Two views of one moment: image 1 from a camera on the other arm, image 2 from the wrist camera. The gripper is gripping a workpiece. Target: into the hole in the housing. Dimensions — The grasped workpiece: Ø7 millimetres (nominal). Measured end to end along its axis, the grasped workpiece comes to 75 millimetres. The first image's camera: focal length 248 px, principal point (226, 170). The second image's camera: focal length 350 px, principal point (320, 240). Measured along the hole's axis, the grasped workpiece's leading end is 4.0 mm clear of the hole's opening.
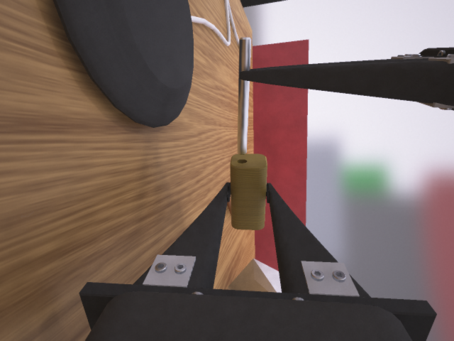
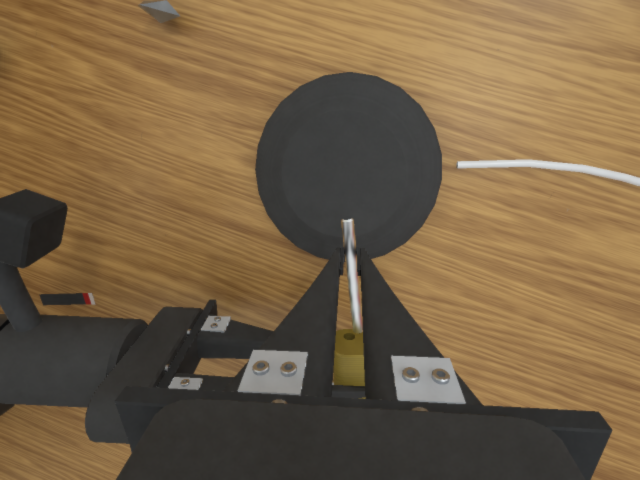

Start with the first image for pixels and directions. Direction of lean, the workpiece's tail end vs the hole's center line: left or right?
Right
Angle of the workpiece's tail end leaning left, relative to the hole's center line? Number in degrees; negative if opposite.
-2
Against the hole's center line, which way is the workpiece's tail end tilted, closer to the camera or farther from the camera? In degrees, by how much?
Closer, 6 degrees
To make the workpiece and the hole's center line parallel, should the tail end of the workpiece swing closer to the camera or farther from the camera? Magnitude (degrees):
Farther, 6 degrees
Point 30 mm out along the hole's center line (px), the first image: (242, 119)
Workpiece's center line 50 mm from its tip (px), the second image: (351, 259)
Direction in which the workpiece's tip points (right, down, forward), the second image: [0.12, 0.91, 0.39]
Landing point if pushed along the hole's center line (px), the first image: (241, 158)
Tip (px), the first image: (241, 153)
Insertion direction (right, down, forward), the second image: [0.02, 0.93, 0.37]
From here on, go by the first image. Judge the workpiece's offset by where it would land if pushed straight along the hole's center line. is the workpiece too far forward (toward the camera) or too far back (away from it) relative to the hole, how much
too far back, 5.5 mm
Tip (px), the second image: (358, 330)
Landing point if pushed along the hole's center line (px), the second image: (358, 336)
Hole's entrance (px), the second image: (349, 336)
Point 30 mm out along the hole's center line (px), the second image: (350, 294)
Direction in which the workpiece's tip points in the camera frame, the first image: [0.00, 0.85, 0.52]
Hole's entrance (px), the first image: (242, 161)
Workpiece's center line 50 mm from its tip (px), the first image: (244, 82)
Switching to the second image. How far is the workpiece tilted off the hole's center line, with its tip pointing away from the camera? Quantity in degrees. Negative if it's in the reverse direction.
2
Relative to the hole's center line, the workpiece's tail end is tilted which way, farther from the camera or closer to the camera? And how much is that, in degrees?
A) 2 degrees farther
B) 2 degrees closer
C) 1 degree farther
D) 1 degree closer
B
